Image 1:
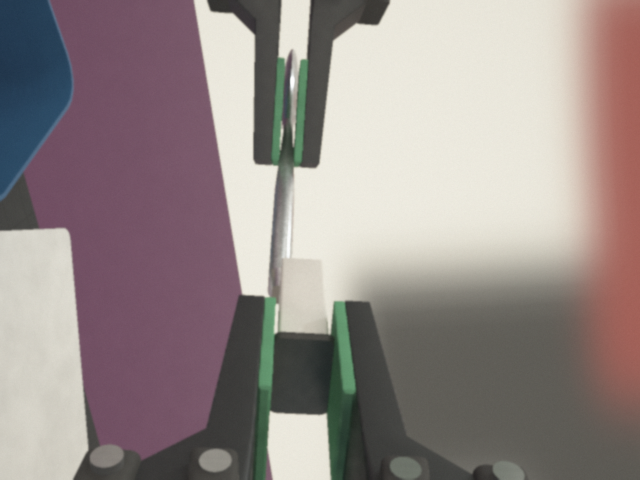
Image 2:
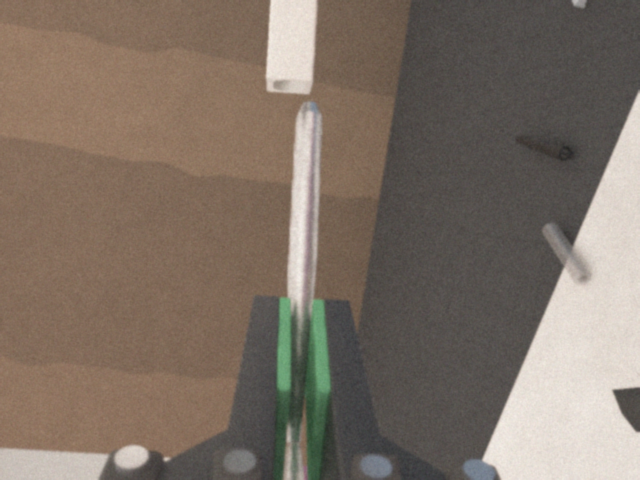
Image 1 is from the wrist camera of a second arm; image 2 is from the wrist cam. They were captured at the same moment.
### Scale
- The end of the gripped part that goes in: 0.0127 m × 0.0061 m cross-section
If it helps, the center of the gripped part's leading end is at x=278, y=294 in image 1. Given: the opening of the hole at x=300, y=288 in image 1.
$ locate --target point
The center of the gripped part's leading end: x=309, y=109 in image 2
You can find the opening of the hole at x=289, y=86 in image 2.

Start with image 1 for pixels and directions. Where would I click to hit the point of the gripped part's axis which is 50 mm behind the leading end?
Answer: x=285, y=175
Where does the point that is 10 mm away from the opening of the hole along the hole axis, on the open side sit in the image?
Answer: x=299, y=270
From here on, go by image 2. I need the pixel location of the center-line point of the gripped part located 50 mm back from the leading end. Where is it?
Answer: x=299, y=310
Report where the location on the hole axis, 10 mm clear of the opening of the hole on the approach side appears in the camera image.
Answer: x=286, y=128
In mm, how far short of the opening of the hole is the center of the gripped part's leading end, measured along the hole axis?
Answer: 4.3 mm
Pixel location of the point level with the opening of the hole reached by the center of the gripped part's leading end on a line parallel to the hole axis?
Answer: x=310, y=91
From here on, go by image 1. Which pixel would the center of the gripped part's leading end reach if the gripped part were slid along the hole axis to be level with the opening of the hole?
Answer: x=278, y=303
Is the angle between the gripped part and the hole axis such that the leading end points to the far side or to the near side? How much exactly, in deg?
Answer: Far side, 19°
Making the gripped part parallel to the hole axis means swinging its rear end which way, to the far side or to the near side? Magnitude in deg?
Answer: Far side, 19°
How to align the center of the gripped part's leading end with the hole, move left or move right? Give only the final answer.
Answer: Right
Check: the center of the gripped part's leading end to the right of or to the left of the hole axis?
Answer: Left
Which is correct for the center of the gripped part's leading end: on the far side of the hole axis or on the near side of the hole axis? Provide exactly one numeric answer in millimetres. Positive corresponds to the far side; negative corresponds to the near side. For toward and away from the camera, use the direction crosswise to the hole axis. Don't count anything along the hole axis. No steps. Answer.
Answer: 4.4
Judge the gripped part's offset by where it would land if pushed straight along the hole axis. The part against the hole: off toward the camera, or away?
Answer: away
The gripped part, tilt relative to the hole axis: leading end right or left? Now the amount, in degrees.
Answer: Left, 1°
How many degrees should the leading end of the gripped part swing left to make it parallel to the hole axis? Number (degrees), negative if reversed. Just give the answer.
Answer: -1
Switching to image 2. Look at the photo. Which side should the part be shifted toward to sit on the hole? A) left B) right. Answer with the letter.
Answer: A
